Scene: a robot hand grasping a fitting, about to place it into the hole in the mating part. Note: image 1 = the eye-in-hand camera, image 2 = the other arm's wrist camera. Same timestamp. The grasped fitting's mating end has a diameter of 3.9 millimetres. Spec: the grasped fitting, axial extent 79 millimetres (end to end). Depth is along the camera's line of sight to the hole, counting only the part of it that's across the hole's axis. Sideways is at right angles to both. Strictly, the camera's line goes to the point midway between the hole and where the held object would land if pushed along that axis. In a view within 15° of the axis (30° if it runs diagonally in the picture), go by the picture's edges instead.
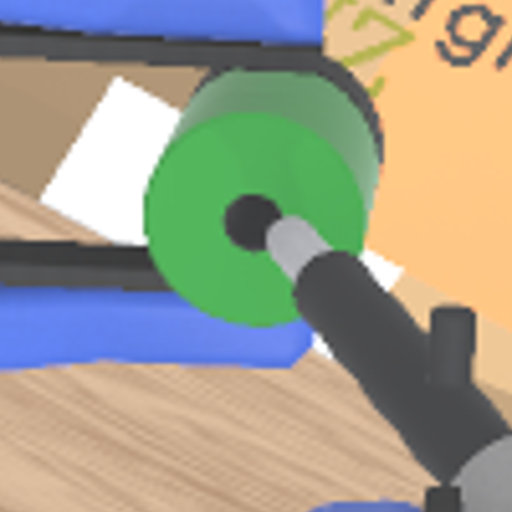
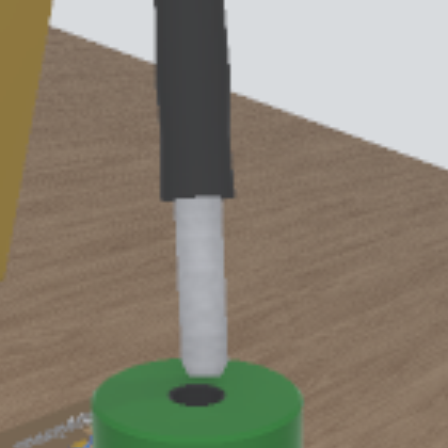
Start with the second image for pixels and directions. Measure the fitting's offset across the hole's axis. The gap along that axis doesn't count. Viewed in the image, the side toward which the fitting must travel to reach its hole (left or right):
Left
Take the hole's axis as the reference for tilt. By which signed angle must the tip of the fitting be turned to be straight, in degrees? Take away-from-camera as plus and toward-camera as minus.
+19°
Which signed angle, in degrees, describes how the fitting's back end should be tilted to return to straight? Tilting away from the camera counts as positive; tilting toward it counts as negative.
-19°
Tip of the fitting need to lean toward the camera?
No
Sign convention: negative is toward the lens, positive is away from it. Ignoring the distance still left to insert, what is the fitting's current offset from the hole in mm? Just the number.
2.7
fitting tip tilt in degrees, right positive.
2
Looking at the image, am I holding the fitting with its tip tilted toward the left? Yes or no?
No
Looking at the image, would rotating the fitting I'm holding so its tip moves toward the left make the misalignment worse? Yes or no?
No
